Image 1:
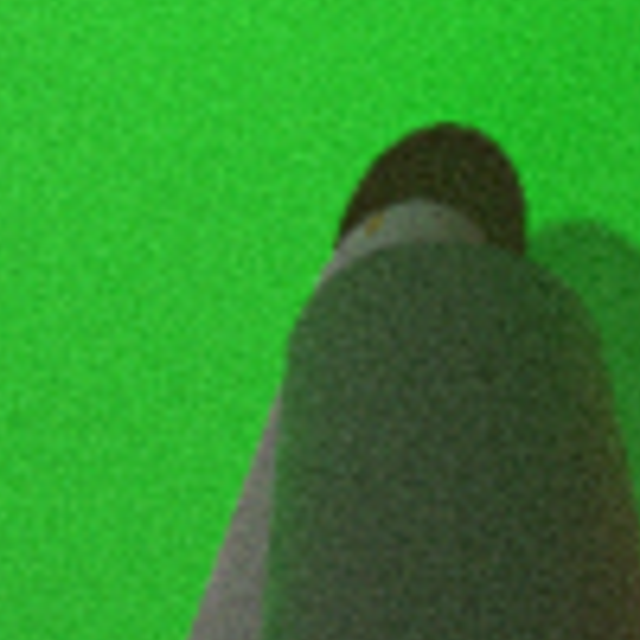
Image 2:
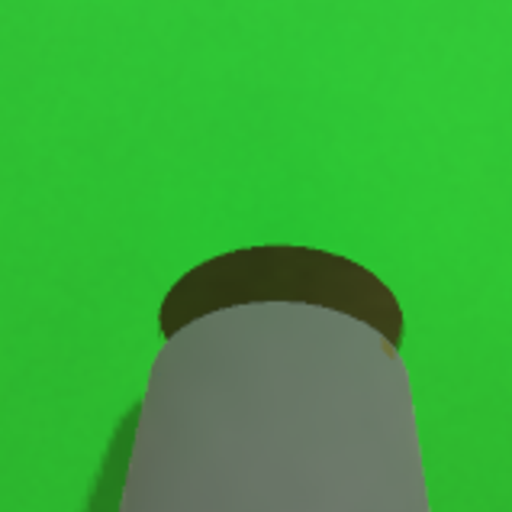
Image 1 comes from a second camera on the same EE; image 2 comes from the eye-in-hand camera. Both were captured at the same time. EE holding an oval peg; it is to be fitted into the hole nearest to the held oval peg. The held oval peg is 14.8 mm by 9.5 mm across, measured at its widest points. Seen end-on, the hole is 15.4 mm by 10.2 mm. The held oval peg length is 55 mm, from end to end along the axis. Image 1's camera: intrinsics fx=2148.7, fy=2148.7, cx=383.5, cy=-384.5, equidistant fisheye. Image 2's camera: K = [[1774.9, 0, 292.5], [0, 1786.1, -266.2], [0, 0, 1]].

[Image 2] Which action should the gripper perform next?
It's lined up and straight, so push it straight in.
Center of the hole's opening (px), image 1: (429, 253)
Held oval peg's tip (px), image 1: (400, 336)
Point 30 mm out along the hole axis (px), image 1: (353, 543)
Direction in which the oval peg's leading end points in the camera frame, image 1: [0.12, -0.12, 0.99]
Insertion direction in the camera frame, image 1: [0.12, -0.12, 0.99]
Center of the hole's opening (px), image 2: (280, 326)
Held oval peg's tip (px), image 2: (279, 385)
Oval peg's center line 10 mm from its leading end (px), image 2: (276, 462)
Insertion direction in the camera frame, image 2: [0.00, -0.02, 1.00]
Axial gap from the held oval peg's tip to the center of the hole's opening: 10 mm
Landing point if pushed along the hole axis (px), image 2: (280, 321)
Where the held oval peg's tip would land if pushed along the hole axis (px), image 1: (423, 252)
